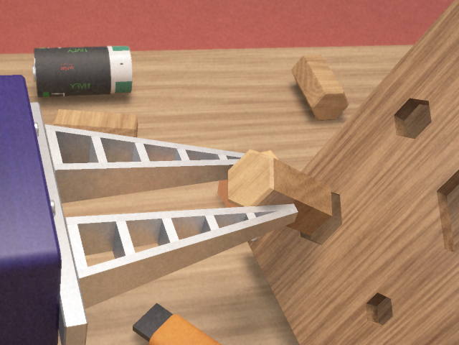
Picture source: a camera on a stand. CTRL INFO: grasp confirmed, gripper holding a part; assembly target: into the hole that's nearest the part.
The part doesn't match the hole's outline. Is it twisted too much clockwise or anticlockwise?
clockwise

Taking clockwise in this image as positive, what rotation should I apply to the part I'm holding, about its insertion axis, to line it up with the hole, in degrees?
-1.9°

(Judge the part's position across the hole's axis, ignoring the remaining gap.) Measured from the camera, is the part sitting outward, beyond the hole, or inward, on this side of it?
Outward

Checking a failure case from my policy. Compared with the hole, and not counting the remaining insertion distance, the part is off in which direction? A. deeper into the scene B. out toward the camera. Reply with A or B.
A

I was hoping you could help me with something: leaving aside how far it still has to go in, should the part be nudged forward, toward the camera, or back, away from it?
forward

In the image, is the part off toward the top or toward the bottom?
Top

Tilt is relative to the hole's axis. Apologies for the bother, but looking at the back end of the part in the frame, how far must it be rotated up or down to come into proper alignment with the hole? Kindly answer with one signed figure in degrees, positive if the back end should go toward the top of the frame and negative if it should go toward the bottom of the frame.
-2.5°

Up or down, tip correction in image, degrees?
Up 2.5°

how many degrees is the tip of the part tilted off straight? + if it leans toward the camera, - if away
-6.7°
